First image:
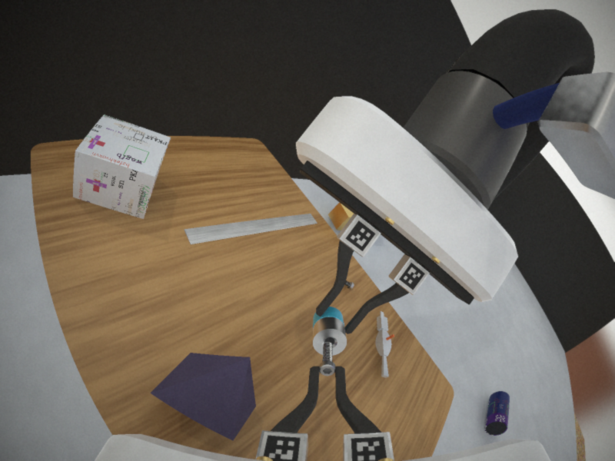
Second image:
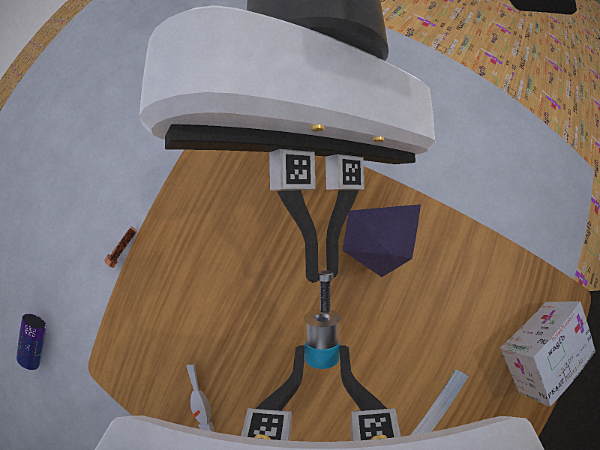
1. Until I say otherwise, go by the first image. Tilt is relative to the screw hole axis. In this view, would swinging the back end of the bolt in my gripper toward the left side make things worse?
Yes

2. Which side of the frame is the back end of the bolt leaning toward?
Left

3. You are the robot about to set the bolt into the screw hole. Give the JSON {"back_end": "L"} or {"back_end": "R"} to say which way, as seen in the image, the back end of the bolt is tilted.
{"back_end": "L"}

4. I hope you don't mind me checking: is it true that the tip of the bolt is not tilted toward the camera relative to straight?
No

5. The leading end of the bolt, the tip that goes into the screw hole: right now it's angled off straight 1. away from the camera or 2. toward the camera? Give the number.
2

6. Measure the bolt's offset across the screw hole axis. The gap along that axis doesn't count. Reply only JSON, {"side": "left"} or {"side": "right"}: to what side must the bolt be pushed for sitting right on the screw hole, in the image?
{"side": "right"}
